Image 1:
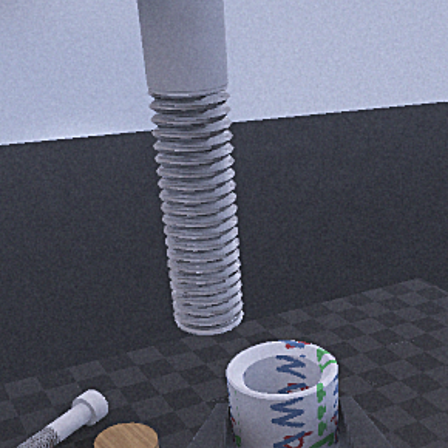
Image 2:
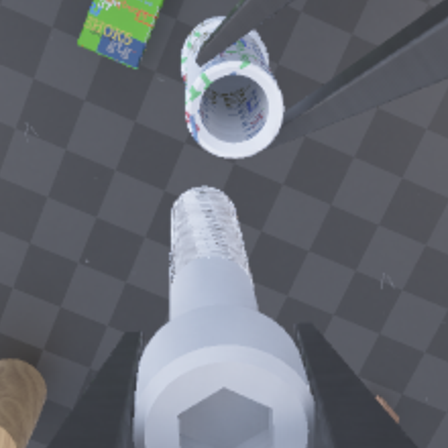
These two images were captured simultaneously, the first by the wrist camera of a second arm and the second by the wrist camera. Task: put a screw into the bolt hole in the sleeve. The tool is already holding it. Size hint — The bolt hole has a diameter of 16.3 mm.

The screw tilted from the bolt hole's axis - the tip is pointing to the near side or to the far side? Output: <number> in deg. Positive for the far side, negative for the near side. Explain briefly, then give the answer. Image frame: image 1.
Tip at [209, 319]
50 mm back along its center line: [188, 93]
If it were straight, that would be at [182, 91]
The difference has a component of 1.8 px to the near side
At about 0.85 px/mm, that's 1.8 / 0.85 = 2.1 mm
Its rear end leans asin(2.1 / 50) = 2° that way, so its tip points to the far side
Final answer: 2

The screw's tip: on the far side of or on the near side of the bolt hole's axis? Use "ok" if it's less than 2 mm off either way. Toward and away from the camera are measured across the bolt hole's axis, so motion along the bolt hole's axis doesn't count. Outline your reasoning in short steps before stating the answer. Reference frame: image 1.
Image 1: tip at [209, 319], bolt hole at [281, 366]
Image 2: tip at [203, 217], bolt hole at [234, 111]
Let g be the gap along the axis, d the offset away from image 1's camera, and s the offset to the right in image 1
s ≈ -14.6 mm
In image 1 it looks 12.0 mm out along the axis: 0.86 g + 0.51 d + 0.03 s = 12.0
In image 2 it looks -12.4 mm across the axis (right is positive): -0.88 d - 0.47 s = -12.4
Solving: g = 1.5 mm, d = 21.9 mm
Final answer: far side
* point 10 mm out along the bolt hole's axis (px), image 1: [279, 323]
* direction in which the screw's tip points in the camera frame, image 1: [0.02, 0.86, 0.52]
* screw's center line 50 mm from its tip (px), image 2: [211, 292]
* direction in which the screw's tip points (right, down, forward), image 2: [-0.04, -0.31, 0.95]
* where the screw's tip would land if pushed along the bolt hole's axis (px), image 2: [203, 215]
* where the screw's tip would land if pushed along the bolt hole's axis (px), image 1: [209, 324]
